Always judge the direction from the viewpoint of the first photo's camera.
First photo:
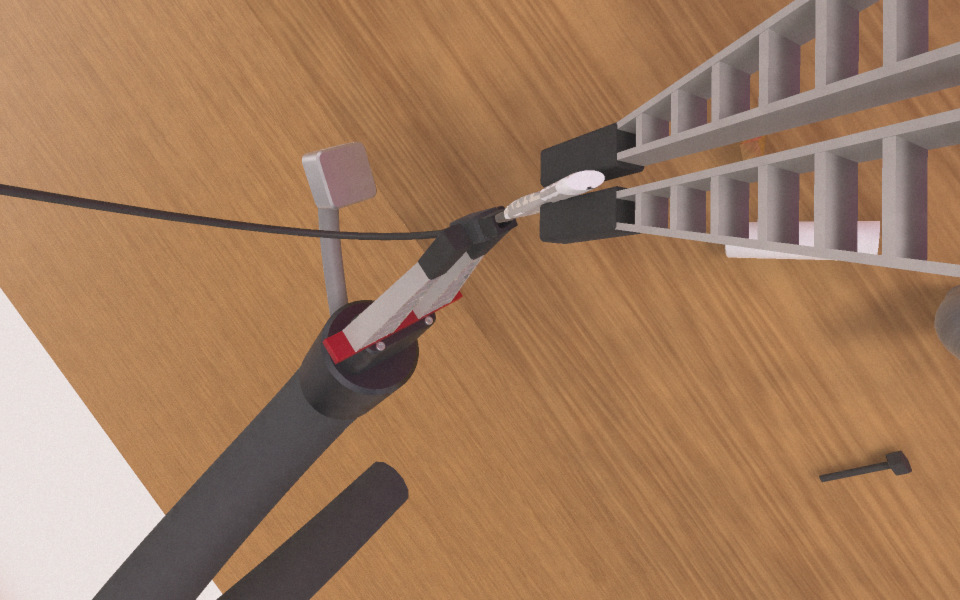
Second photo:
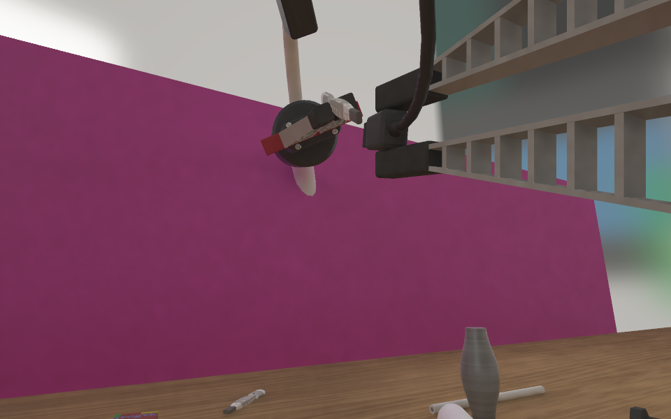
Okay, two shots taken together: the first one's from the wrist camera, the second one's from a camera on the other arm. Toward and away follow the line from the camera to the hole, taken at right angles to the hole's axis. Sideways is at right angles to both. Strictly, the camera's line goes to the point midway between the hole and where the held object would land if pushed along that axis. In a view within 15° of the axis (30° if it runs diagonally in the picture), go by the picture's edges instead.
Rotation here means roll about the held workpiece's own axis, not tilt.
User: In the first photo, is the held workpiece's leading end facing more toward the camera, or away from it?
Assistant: Away

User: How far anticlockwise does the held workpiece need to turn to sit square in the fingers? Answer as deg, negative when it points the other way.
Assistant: -12
